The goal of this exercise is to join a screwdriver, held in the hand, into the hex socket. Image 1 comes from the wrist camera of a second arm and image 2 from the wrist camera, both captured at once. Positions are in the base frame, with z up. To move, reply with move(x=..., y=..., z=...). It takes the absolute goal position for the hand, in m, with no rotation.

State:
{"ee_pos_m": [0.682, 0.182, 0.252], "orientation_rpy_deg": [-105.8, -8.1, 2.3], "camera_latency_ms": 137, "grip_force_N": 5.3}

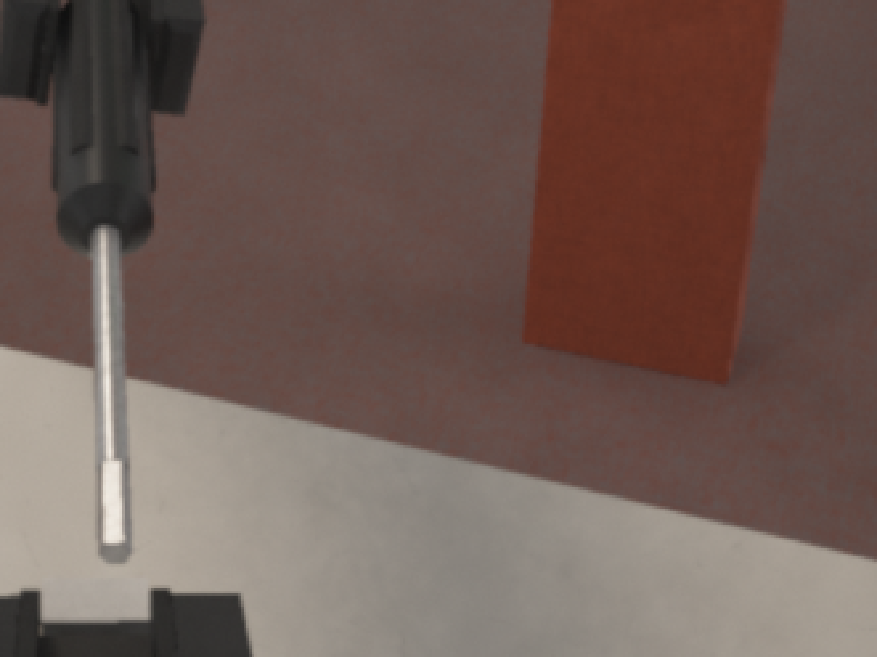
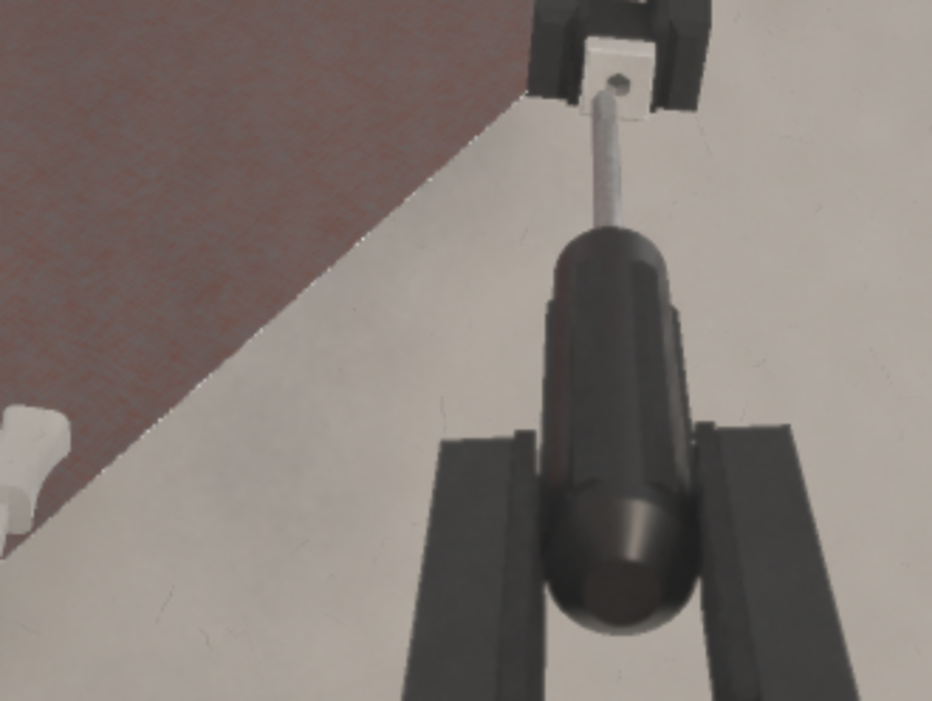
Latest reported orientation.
[-105.8, -8.1, 2.3]

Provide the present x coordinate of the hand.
0.682
